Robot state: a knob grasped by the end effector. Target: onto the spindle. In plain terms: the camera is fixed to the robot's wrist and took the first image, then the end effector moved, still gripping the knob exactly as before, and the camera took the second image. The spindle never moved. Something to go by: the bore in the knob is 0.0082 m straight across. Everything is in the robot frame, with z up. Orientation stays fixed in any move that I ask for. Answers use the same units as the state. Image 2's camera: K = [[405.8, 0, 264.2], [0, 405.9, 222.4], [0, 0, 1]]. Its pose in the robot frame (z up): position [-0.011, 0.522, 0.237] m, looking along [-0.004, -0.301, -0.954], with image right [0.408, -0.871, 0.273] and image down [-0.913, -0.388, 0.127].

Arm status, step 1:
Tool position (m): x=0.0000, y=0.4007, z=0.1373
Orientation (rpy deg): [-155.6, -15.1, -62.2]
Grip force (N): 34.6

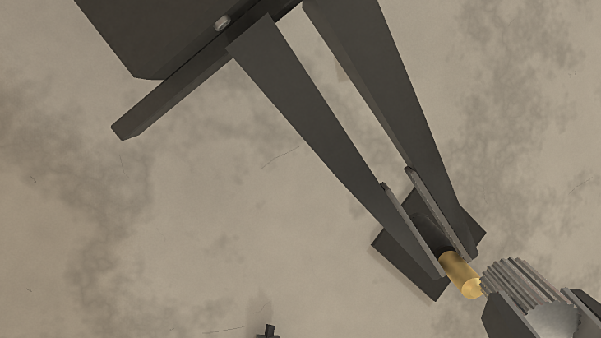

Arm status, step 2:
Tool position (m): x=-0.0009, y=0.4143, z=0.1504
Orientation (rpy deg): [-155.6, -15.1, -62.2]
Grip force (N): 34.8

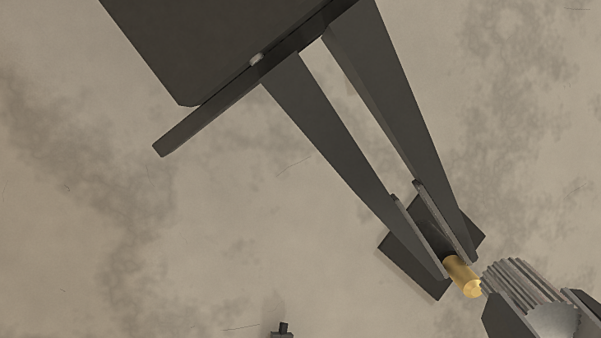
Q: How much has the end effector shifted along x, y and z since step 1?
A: x=-0.0009, y=0.0136, z=0.0131
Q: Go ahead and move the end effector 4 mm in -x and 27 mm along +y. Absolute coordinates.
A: x=-0.0049, y=0.4413, z=0.1504
